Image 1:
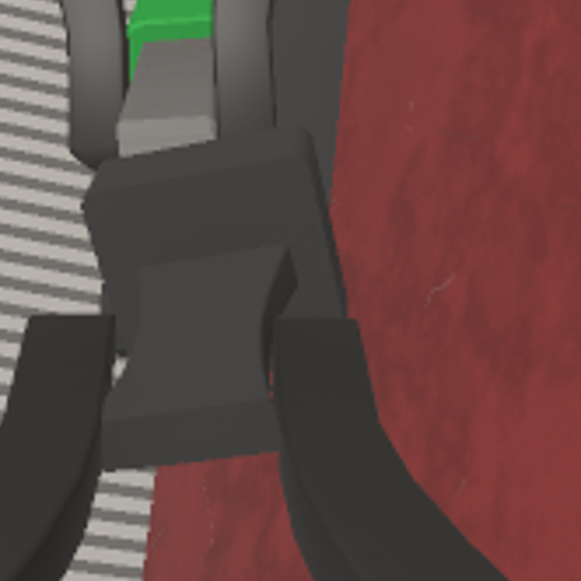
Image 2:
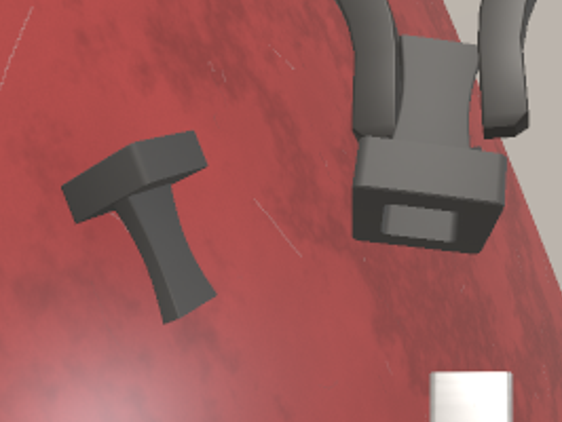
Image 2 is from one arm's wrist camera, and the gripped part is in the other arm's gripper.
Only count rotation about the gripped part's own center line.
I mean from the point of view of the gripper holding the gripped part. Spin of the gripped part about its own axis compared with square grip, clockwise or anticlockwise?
Anticlockwise
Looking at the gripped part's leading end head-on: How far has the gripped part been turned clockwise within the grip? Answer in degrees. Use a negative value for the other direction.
+15
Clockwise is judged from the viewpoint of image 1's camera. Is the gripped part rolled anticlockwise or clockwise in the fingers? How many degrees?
Anticlockwise, 15°
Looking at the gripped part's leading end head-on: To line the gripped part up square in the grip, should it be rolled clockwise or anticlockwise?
Anticlockwise
